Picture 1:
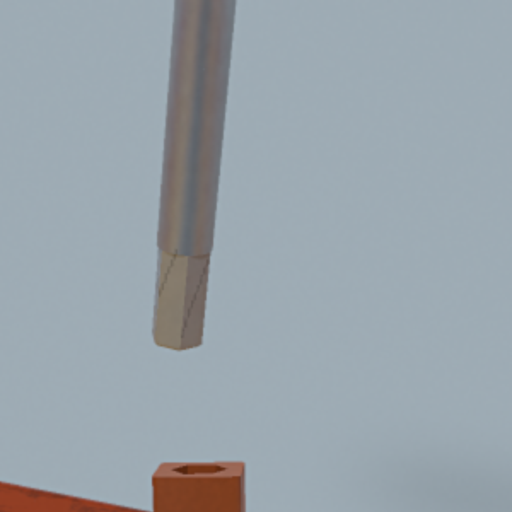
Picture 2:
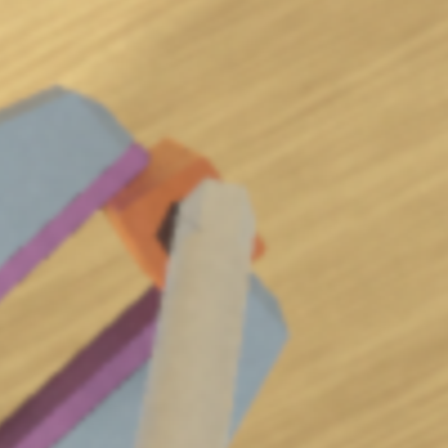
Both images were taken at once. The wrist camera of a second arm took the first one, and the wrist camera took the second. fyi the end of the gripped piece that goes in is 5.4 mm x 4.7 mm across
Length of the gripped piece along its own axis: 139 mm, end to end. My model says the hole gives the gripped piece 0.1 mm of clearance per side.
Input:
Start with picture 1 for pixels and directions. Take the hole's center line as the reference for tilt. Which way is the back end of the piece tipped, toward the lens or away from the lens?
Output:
Toward the lens
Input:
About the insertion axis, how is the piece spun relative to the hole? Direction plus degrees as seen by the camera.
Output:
CW 16.3°
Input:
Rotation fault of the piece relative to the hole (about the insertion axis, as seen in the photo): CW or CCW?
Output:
CW
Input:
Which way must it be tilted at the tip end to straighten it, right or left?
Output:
right
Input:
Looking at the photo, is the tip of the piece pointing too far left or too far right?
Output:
It's pointing too far left.
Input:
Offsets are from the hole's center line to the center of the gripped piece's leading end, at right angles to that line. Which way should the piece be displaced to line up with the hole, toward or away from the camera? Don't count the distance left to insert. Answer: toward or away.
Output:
toward
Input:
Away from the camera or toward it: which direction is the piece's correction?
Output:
Toward the camera.
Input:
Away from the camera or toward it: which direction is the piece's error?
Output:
Away from the camera.
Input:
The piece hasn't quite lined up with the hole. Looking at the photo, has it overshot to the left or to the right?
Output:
It has overshot to the left.
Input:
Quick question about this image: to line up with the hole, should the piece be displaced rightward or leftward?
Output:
It should be displaced rightward.
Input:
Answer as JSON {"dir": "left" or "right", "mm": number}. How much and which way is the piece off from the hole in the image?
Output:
{"dir": "left", "mm": 1.9}
